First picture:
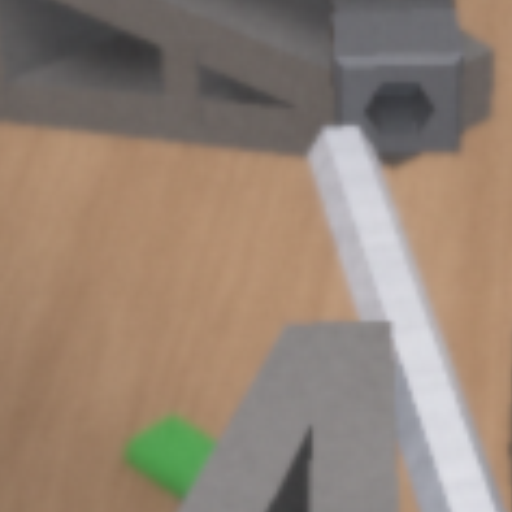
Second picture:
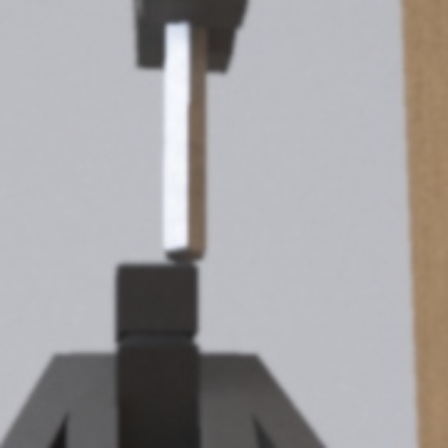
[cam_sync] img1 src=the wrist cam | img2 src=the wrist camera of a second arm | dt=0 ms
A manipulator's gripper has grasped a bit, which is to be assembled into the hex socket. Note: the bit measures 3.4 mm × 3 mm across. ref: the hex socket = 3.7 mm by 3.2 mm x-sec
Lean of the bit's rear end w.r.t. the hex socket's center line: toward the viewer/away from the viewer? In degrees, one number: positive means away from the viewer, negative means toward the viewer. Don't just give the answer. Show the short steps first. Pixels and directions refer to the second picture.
Tip at (184, 256)
10 mm back along its center line: (185, 134)
If it were straight, that would be at (182, 125)
The difference has a component of 7.0 px away from the viewer
At about 4.4 px/mm, that's 7.0 / 4.4 = 1.6 mm
Its rear end leans asin(1.6 / 10) = 9° that way, so its tip points toward the viewer
=> +9
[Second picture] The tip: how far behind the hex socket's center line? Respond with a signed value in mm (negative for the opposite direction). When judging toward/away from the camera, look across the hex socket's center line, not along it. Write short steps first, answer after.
The second picture: tip at (184, 256), hex socket at (154, 270)
The first picture: tip at (340, 149), hex socket at (399, 110)
Let g be the gap along the axis, d the offset away from the second picture's camera, and s the offset to the right in the second picture
s ≈ 2.2 mm
In the second picture it looks 1.0 mm out along the axis: 0.98 g - 0.21 d = 1.0
In the first picture it looks -3.3 mm across the axis (right is positive): 0.99 d - 0.15 s = -3.3
Solving: g = 0.4 mm, d = -3.0 mm
=> -3.0
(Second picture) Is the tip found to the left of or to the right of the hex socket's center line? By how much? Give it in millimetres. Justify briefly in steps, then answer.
Tip at (184, 256), hex socket at (154, 270)
Gap along the axis ≈ 0.4 mm
Pushed straight in, it lands at (184, 262)
Its miss has a component of 29.8 px to the right
Scale that way ≈ 13.45 px/mm
Offset = 29.8 / 13.45 = 2.2 mm
=> 2.2 mm right
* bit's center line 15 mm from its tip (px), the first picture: (400, 328)
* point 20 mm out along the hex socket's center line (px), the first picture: (423, 349)
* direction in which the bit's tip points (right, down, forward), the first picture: [-0.17, -0.60, 0.78]
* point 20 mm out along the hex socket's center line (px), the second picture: (152, 22)
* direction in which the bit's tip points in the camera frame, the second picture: [-0.03, 0.95, -0.32]
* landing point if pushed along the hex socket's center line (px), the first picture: (339, 145)
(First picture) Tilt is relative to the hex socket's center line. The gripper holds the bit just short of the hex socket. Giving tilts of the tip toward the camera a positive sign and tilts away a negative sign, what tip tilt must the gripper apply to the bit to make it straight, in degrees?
-2°
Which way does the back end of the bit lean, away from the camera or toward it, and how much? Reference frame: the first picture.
Away from the camera, 2 degrees.
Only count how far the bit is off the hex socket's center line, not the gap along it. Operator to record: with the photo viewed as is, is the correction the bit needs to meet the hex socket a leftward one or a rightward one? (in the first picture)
Rightward
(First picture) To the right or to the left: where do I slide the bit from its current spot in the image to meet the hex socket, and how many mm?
To the right, 3.2 mm
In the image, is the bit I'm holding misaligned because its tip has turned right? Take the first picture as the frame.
No
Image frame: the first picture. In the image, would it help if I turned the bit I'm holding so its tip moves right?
Yes
